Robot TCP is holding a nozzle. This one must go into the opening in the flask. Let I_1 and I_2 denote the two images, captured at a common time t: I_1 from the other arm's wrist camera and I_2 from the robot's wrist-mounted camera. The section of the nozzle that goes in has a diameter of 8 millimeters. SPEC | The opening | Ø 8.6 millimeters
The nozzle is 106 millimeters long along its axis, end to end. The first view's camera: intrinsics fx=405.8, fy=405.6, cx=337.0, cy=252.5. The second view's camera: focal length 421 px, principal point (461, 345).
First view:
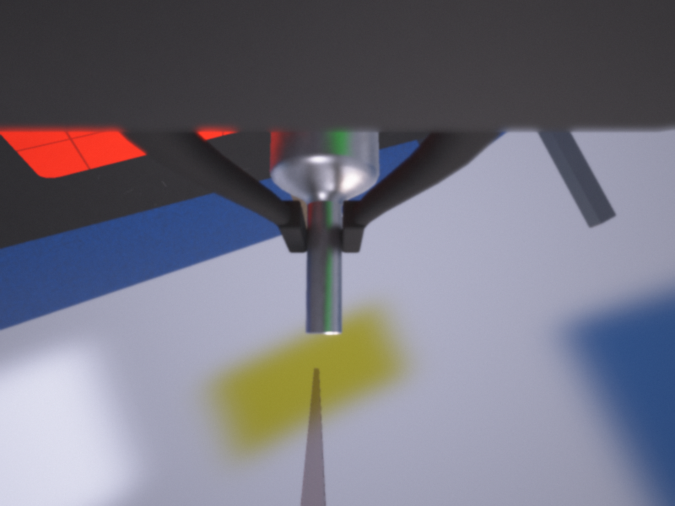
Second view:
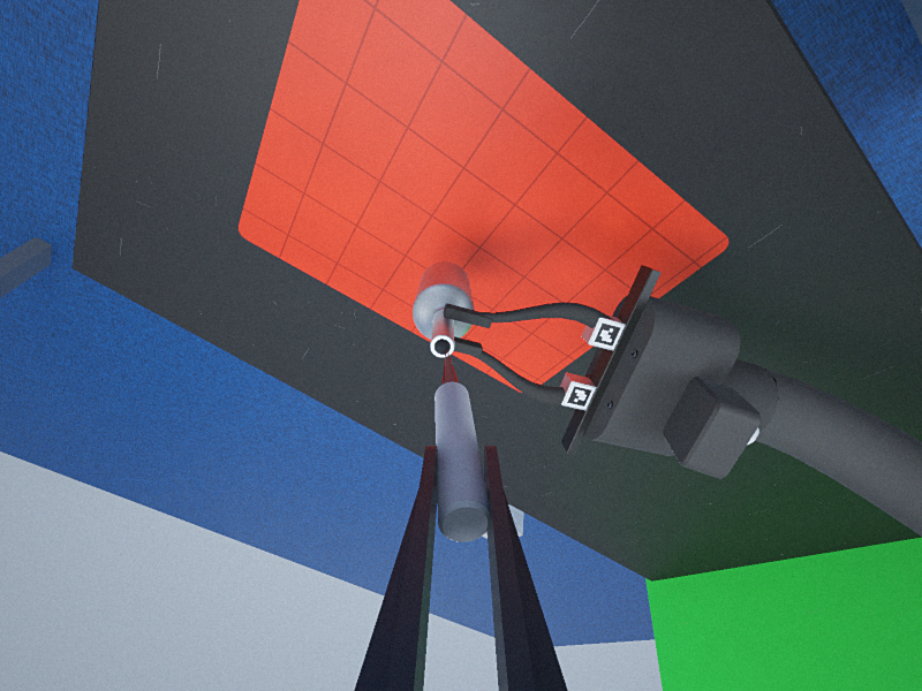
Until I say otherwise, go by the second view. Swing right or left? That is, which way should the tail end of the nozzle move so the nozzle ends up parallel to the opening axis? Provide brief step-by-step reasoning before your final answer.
Tip at (447, 352)
50 mm back along its center line: (452, 405)
If it were straight, that would be at (446, 405)
The difference has a component of 6.4 px right
At about 2.77 px/mm, that's 6.4 / 2.77 = 2.3 mm
Its tail end leans asin(2.3 / 50) = 3° that way, so its tip points left
Answer: left
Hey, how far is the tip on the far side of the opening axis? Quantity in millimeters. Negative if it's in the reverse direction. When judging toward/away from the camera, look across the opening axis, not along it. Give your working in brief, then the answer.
The second view: tip at (447, 352), opening at (442, 346)
The first view: tip at (316, 368), opening at (323, 333)
Let g be the gap along the axis, d the offset away from the second view's camera, and s the offset to the right in the second view
s ≈ 2.4 mm
In the second view it looks 2.5 mm out along the axis: 0.37 g + 0.93 d - 0.01 s = 2.5
In the first view it looks 10.9 mm out along the axis: 1.0 g + 0.01 s = 10.9
Solving: g = 10.9 mm, d = -1.6 mm
Answer: -1.6
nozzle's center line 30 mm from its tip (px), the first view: (314, 470)
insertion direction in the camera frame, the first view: [0.00, -0.98, 0.18]
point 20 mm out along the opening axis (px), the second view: (441, 363)
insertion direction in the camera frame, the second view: [-0.02, -0.37, 0.93]
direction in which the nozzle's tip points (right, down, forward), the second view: [-0.07, -0.37, 0.93]
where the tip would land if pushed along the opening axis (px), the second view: (447, 343)
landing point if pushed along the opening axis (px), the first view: (316, 333)
